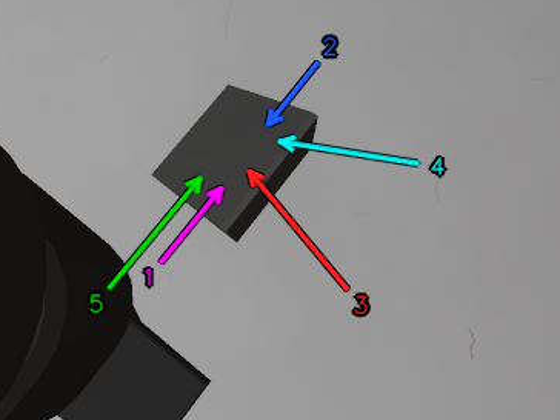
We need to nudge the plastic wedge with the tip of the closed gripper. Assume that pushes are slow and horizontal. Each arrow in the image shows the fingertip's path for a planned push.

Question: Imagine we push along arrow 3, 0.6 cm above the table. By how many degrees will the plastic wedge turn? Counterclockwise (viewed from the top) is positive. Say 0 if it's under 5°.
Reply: 0
